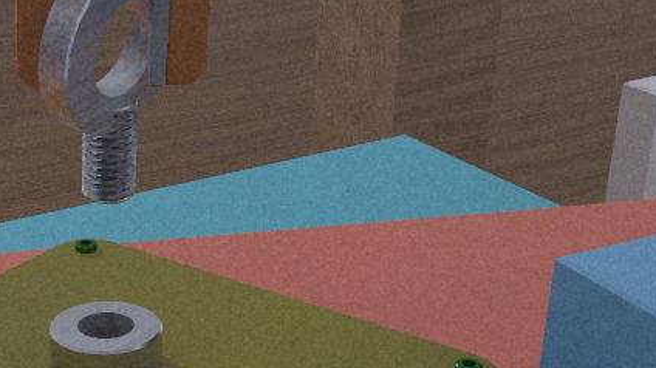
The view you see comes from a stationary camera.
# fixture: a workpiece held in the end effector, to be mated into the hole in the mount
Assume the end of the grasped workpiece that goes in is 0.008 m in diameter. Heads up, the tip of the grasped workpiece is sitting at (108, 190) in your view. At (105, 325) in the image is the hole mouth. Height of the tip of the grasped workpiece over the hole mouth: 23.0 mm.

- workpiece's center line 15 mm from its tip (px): (110, 101)
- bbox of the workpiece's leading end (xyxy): [82, 176, 134, 205]
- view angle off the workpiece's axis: 56°
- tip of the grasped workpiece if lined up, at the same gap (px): (102, 187)
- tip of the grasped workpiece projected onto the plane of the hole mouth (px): (111, 329)

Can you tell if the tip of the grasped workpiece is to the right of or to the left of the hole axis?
right

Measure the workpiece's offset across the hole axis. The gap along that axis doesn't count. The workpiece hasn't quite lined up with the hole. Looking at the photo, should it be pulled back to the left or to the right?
It should be pulled back to the left.

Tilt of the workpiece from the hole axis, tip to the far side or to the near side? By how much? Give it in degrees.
12° to the far side

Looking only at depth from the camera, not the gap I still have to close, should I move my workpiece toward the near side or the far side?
Toward the far side.

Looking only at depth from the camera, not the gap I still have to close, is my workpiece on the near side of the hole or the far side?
It's on the near side.

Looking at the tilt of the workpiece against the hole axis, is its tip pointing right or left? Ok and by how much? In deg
2° left
